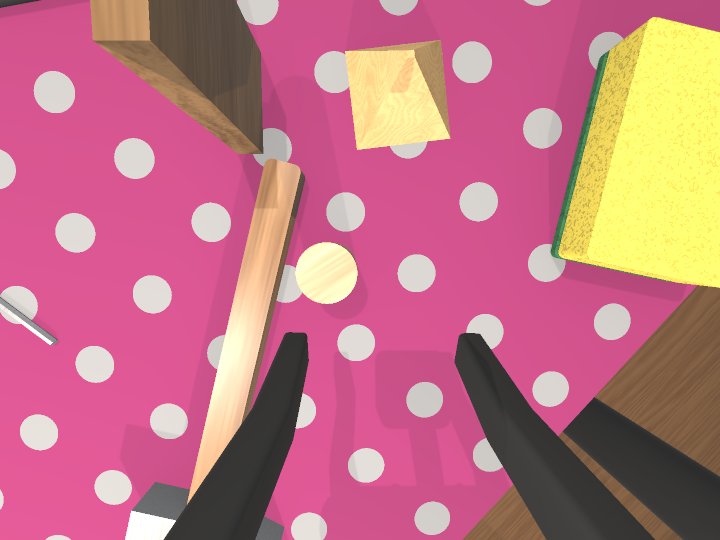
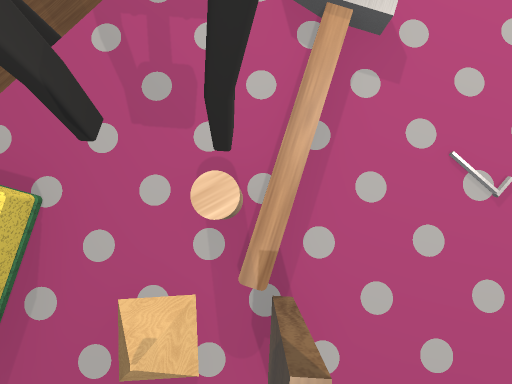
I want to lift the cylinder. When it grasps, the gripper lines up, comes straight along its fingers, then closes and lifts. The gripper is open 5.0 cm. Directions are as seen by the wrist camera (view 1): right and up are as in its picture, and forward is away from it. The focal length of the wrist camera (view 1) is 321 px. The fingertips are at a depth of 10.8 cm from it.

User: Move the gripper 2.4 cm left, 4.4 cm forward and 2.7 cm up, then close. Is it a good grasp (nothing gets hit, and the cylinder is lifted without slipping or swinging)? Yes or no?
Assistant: Yes
